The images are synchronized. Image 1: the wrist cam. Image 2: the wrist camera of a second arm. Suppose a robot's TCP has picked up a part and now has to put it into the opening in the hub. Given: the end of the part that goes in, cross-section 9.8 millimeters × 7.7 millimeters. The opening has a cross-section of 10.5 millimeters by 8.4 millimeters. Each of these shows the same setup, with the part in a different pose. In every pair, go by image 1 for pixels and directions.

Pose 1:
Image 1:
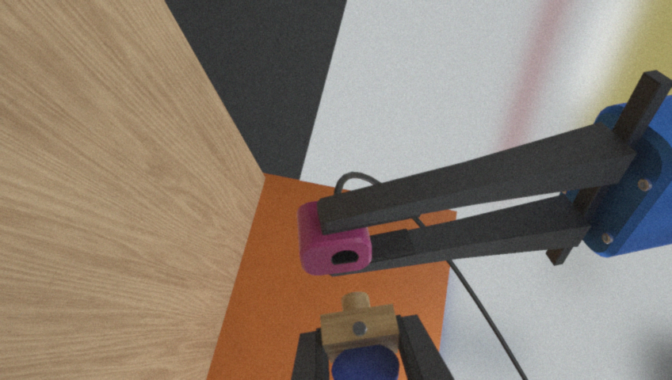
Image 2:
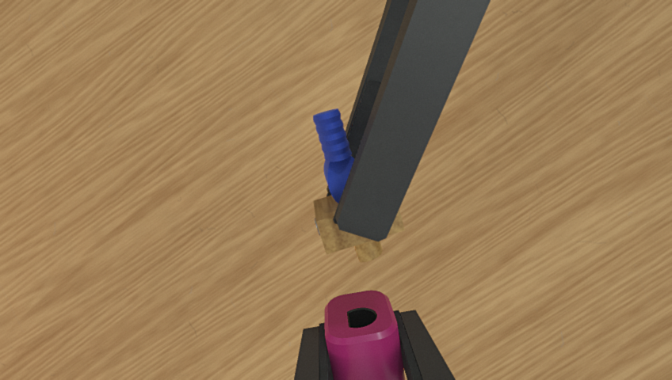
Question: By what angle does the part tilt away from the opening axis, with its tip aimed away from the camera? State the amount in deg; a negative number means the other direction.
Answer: -7
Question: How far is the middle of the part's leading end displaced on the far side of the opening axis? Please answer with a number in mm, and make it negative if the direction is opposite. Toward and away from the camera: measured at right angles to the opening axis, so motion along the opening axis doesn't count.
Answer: -5.4

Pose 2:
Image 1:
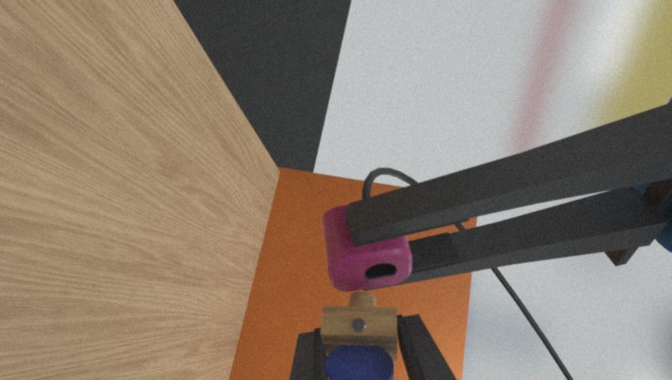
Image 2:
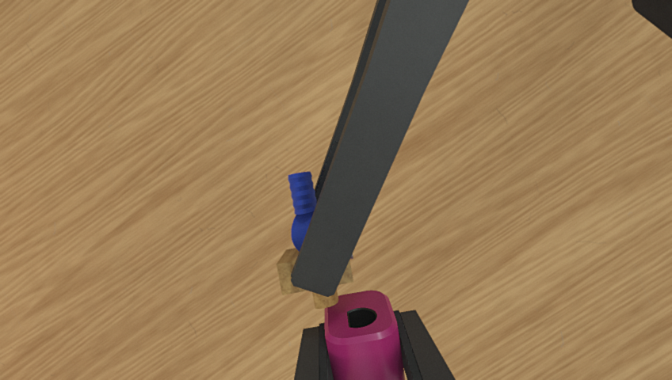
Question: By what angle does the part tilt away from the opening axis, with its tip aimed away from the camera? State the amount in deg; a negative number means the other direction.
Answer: 0
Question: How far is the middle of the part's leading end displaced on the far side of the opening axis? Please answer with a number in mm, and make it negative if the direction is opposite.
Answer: 10.1

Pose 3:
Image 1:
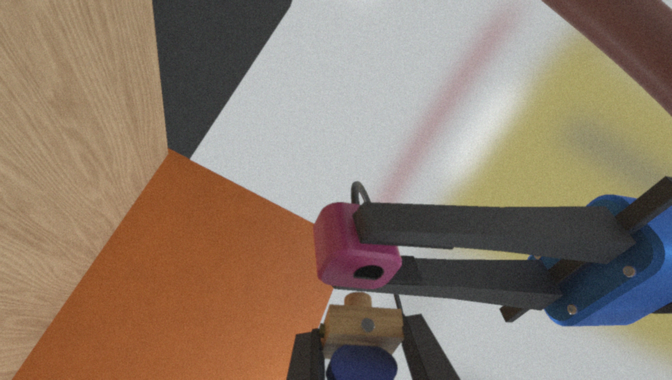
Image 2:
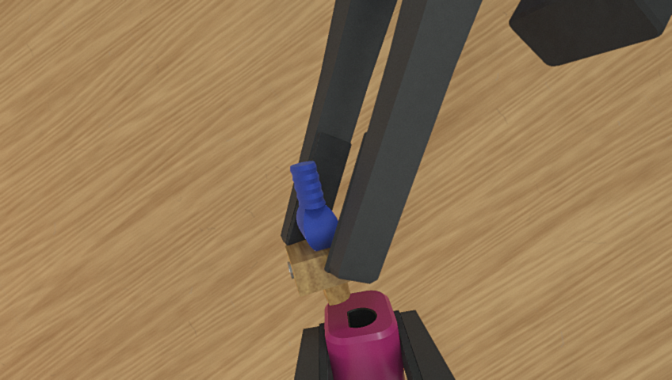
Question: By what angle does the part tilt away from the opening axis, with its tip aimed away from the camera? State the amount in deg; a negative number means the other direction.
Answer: -1
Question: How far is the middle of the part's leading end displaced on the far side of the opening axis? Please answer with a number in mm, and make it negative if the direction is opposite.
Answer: 4.3

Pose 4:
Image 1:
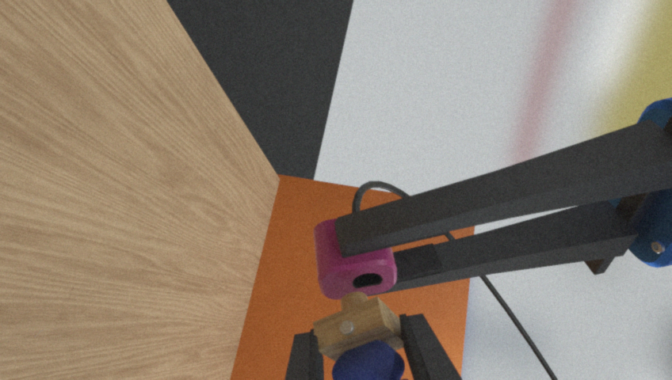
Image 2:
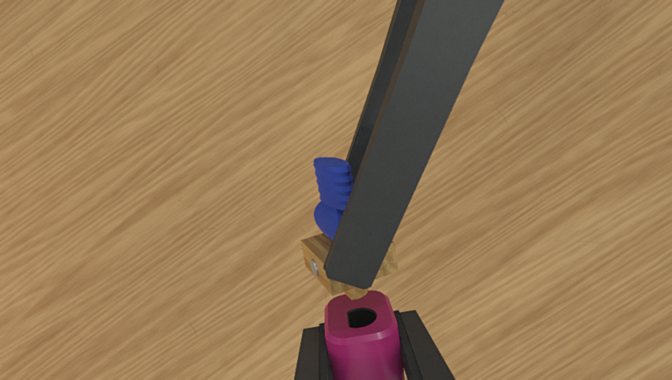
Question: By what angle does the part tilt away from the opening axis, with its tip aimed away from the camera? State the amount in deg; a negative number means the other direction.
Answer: 0
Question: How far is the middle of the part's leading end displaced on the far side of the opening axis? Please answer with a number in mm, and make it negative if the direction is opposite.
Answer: 0.2

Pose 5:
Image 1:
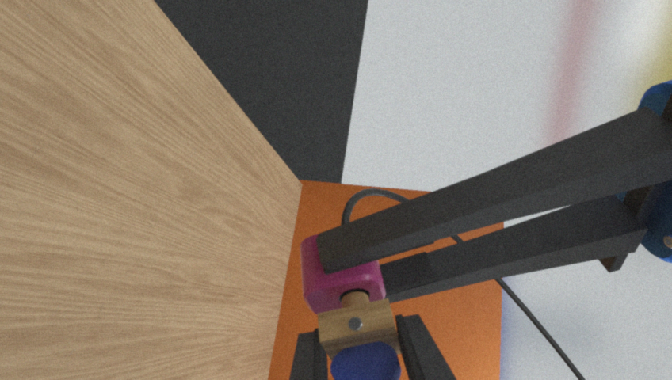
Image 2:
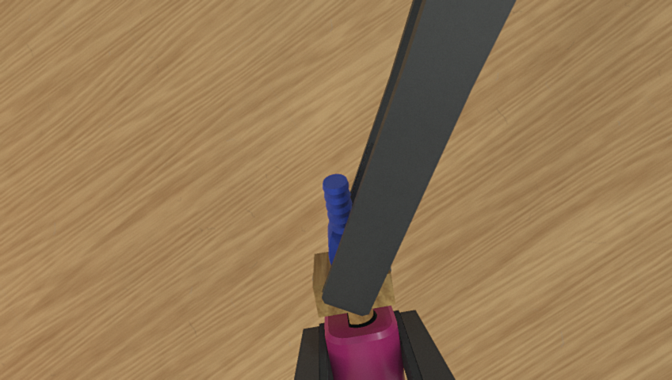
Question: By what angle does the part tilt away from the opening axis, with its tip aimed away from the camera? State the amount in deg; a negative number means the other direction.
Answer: 0
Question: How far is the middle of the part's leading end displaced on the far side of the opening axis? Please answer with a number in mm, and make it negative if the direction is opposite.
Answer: 0.2

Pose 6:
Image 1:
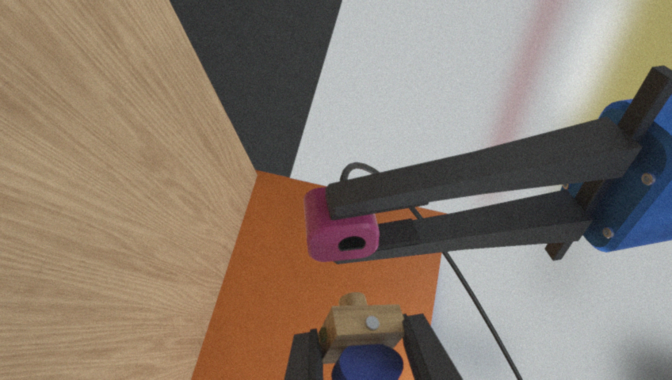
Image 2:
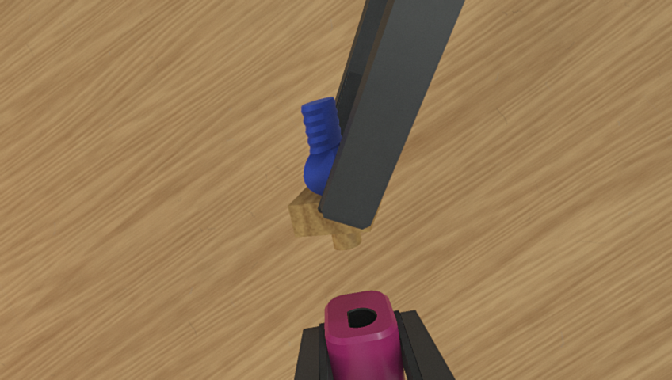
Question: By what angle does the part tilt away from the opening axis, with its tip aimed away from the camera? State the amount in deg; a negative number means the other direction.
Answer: -2
